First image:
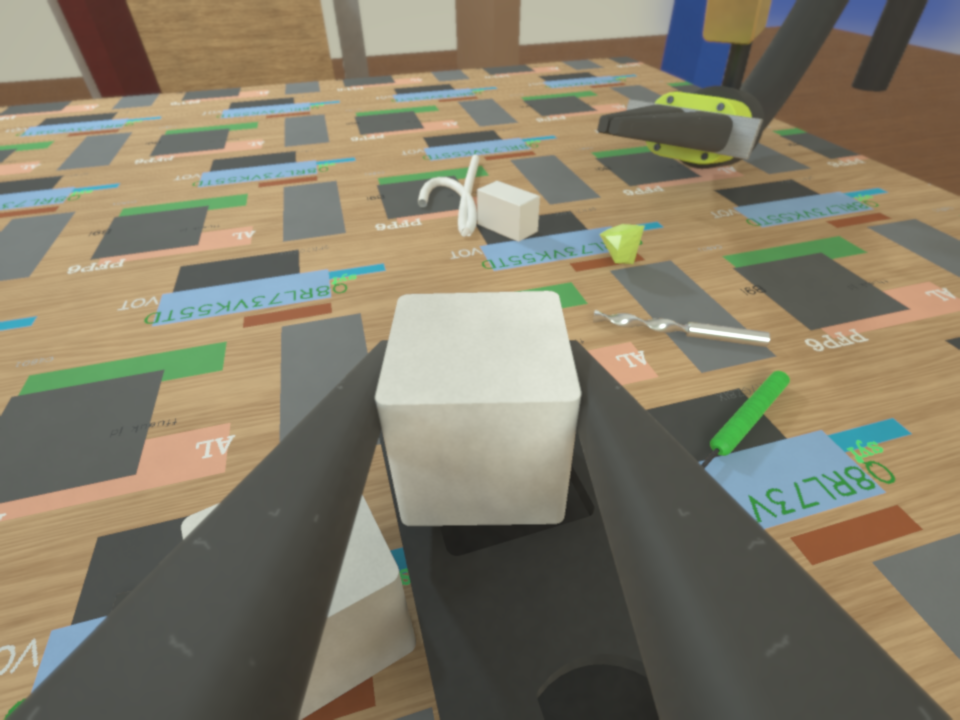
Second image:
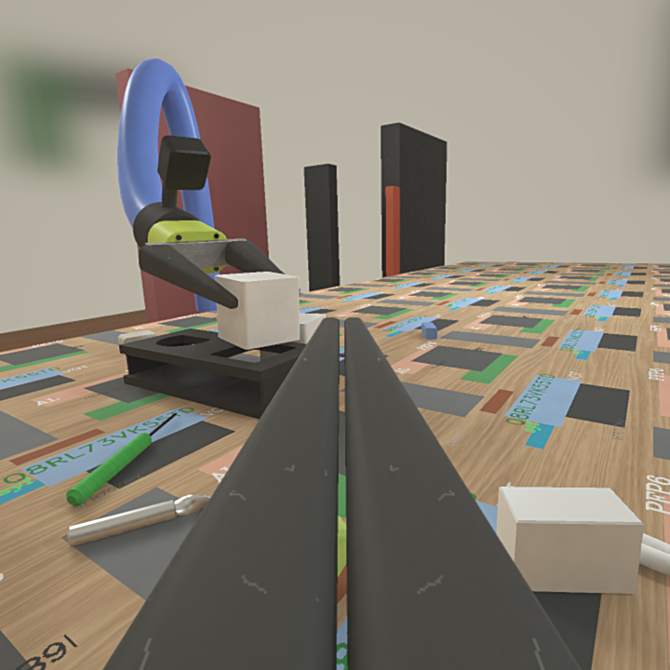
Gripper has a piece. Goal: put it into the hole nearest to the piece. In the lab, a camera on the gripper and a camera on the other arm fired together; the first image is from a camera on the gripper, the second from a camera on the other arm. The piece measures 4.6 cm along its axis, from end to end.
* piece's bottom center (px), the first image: (482, 459)
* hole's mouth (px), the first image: (500, 472)
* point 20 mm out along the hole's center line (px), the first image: (501, 431)
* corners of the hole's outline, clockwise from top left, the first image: (414, 436), (539, 406), (598, 513), (448, 559)
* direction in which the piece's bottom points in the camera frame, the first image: [0.03, 0.78, 0.63]
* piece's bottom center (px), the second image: (258, 338)
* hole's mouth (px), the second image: (253, 350)
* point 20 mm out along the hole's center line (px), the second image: (251, 324)
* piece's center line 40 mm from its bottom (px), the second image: (256, 284)
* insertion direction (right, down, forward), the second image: [0.03, 0.97, 0.22]
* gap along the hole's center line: 0.9 cm
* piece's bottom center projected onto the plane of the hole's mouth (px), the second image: (259, 349)
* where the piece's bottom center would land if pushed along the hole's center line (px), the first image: (482, 476)
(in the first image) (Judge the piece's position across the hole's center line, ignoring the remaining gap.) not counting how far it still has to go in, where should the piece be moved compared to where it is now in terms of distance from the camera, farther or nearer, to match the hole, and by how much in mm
farther, 2 mm
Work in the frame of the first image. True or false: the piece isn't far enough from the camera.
True
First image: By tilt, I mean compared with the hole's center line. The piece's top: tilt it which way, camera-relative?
Toward the camera.
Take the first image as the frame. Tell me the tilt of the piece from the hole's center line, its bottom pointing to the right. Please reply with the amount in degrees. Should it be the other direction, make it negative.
0.9
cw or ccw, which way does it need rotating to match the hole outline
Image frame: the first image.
ccw
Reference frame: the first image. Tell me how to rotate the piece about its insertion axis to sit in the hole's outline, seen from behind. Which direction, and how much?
Counterclockwise, 17.5 degrees
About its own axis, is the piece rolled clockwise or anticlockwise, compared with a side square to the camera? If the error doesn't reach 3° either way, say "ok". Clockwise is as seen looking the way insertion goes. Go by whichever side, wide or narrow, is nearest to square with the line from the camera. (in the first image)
ok
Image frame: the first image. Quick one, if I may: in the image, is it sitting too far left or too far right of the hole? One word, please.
left
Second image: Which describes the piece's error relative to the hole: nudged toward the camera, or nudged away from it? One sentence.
It's nudged away from the camera.
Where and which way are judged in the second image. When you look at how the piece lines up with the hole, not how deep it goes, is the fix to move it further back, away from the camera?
No
